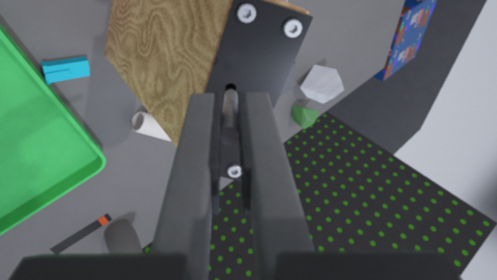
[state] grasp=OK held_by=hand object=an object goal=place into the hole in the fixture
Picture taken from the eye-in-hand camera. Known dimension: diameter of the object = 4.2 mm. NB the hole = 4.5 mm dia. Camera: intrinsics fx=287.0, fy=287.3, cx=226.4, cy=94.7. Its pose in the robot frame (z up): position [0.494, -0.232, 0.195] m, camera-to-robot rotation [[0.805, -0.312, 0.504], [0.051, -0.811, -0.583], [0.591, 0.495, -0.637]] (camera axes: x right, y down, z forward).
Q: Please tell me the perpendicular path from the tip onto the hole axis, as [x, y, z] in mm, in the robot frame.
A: [-0.2, -3.5, 0.7]
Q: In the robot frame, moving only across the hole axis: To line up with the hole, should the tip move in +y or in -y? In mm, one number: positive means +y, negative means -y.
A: -3.5
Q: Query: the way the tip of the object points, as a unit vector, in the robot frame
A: [0.59, -0.36, -0.73]
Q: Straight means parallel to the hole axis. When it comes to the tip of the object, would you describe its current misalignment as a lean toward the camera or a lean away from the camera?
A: Away
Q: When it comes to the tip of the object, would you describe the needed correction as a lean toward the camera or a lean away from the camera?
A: Toward
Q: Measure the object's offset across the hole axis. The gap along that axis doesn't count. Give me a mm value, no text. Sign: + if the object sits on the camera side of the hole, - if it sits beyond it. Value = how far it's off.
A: 3.6
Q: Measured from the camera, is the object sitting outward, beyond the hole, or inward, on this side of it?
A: Inward
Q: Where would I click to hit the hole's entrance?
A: [230, 88]
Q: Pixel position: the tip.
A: [231, 95]
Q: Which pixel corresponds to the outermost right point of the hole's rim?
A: [236, 88]
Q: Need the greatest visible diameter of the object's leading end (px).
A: 13 px
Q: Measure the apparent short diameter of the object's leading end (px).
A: 12 px
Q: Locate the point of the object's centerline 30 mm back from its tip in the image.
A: [229, 129]
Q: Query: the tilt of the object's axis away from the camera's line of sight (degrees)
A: 15°
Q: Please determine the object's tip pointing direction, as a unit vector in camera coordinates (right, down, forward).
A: [0.03, -0.25, 0.97]
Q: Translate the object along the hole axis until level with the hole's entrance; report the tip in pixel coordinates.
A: [230, 79]
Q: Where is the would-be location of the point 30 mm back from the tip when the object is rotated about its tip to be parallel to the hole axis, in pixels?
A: [232, 149]
